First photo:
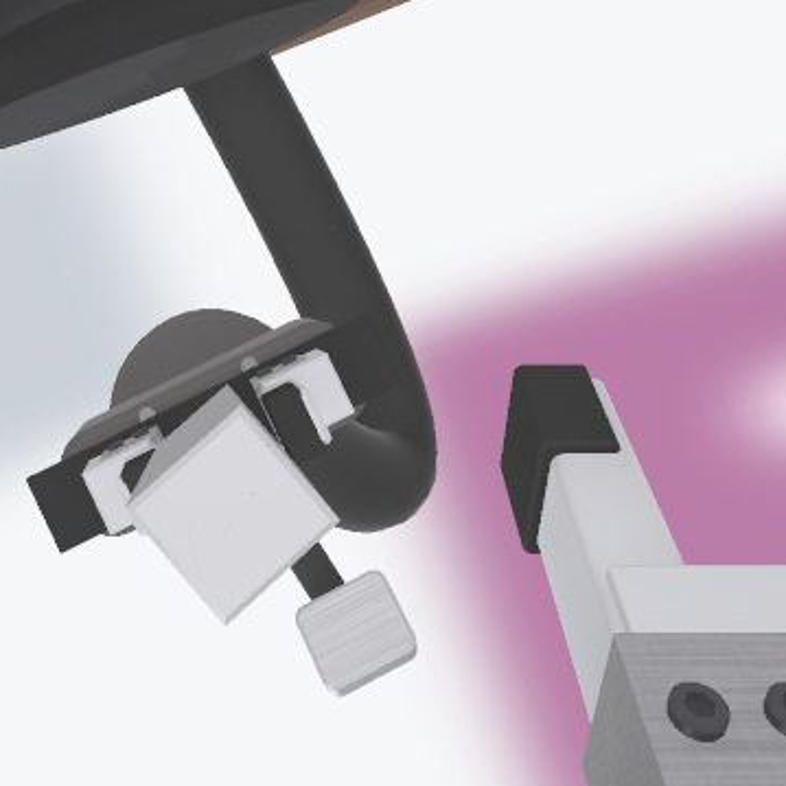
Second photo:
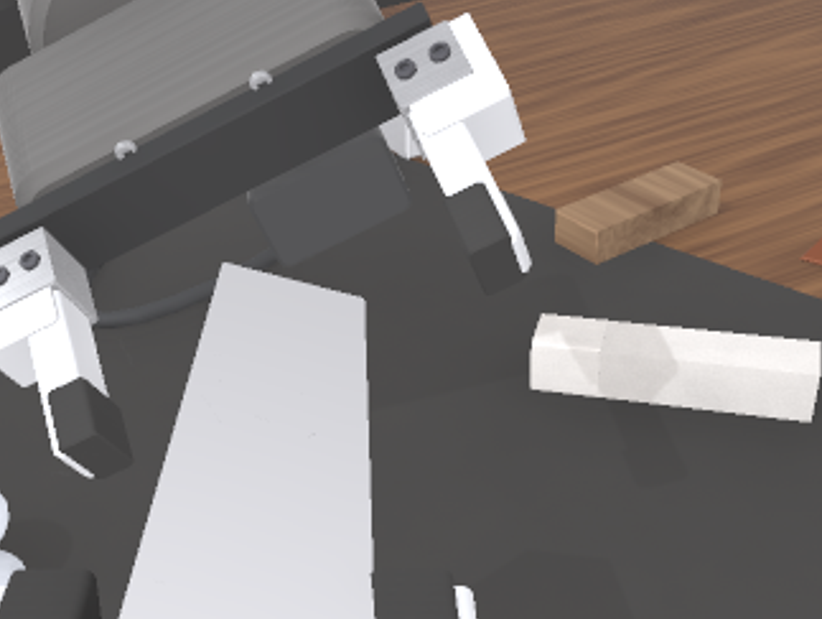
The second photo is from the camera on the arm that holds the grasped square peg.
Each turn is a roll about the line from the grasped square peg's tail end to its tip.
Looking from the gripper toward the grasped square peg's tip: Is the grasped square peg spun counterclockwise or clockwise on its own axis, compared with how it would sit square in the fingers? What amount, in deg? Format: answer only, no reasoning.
Clockwise, 15.2 degrees
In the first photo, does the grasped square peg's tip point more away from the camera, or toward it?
Toward
